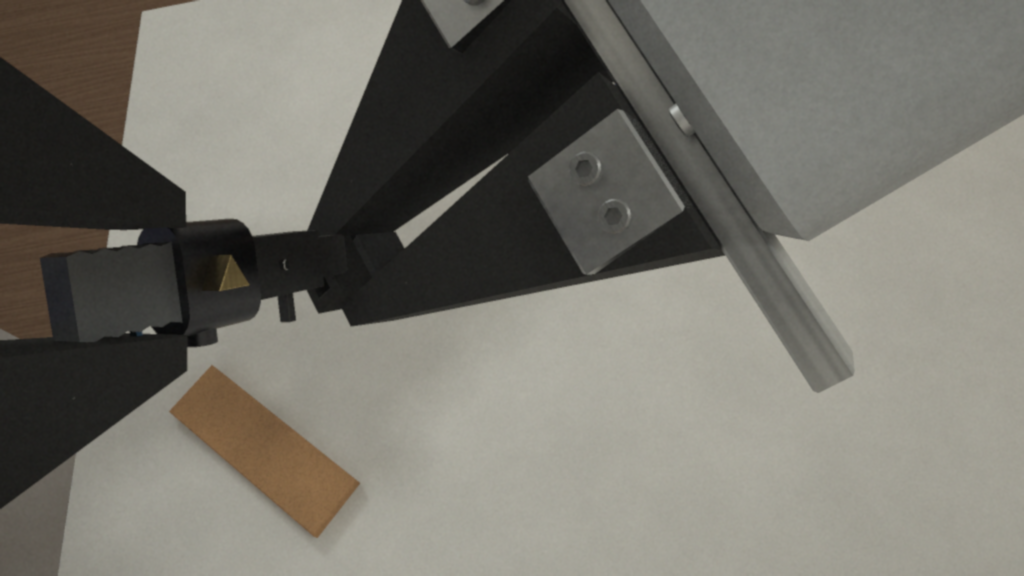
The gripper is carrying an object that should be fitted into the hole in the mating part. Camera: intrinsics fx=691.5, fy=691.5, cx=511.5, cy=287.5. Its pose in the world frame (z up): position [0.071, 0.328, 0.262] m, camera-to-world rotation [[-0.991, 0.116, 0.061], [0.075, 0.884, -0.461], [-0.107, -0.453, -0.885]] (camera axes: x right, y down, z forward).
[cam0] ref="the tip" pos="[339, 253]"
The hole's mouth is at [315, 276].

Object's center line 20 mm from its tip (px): [254, 267]
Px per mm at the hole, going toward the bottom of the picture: 5.4
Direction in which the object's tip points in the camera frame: [0.43, -0.15, 0.89]
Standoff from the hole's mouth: 0.4 mm
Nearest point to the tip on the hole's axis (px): [313, 276]
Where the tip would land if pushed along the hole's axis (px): [341, 253]

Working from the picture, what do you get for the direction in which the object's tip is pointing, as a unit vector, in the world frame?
[-0.39, -0.51, -0.76]

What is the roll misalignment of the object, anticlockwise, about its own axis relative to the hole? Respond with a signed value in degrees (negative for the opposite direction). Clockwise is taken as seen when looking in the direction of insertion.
-31.5

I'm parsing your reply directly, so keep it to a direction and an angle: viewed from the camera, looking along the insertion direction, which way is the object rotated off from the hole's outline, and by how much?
clockwise 31.5°

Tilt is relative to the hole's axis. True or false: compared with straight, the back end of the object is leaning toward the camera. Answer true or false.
true

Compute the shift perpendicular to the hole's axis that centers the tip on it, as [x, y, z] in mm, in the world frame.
[6.7, 1.1, -5.3]

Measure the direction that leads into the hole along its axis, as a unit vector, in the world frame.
[-0.51, -0.45, -0.73]

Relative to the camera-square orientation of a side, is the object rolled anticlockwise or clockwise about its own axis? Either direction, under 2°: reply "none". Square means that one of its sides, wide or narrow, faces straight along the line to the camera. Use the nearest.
Clockwise

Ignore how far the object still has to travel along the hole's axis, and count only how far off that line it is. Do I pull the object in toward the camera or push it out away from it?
Push it out away from the camera, 7.8 mm.

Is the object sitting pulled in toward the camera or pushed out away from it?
Pulled in toward the camera, 7.8 mm.
